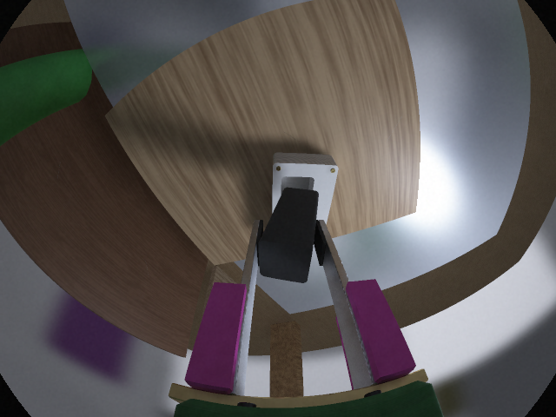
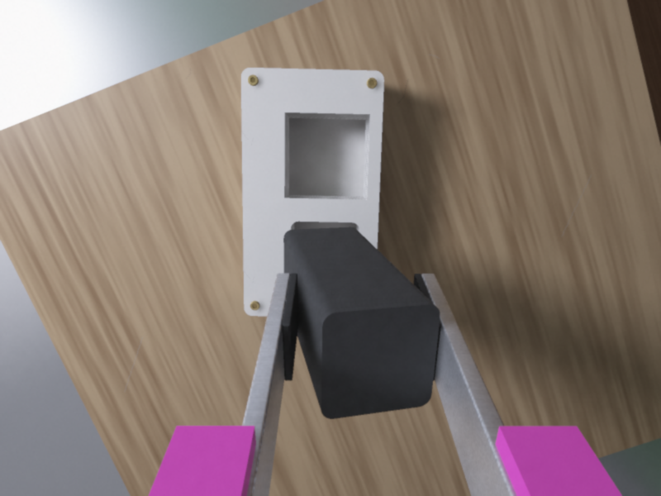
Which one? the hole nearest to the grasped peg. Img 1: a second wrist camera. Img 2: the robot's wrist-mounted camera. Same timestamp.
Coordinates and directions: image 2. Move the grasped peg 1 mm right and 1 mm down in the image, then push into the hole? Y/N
No. Tilt the grasped peg's tail end 13° left and 8° up in the image, pivoting on its leading end. Then make that move, and guide it straight in.
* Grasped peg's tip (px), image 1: [300, 204]
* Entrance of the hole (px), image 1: [297, 190]
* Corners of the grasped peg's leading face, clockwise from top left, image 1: [283, 186], [319, 191], [315, 221], [282, 216]
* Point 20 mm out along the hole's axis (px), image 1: [298, 202]
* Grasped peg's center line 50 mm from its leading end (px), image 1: [291, 237]
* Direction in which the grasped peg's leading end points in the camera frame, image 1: [0.22, -0.49, 0.84]
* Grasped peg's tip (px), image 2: [321, 264]
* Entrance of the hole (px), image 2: [324, 255]
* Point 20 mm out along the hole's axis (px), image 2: [324, 264]
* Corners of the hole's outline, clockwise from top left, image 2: [290, 221], [359, 222], [357, 289], [290, 288]
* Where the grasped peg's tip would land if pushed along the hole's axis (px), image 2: [322, 254]
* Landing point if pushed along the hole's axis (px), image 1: [298, 191]
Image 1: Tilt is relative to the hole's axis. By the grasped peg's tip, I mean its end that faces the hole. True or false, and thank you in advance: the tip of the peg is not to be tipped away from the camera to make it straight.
True
